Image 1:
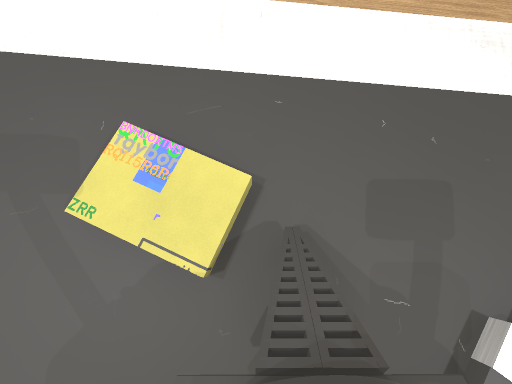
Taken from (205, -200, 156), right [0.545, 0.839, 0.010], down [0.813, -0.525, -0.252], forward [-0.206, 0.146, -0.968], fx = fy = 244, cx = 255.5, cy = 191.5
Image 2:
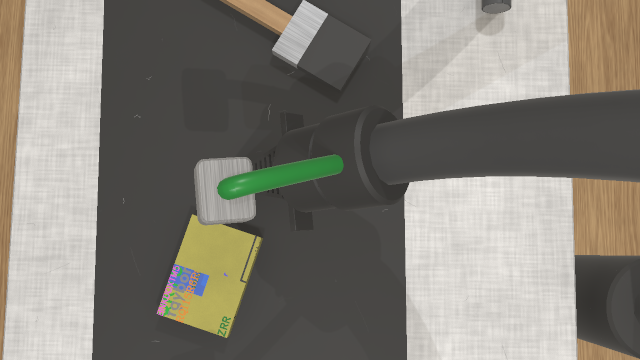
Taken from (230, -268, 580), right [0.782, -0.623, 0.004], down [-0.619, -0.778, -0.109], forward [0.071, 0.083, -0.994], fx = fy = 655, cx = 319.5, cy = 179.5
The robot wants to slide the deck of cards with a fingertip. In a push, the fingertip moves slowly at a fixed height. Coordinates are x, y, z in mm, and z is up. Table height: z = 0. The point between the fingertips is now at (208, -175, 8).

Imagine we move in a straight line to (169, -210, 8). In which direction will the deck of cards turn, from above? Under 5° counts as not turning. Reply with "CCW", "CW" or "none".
none

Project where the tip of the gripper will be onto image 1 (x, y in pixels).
(207, 214)

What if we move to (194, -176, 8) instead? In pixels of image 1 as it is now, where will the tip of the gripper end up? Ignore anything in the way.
(276, 216)
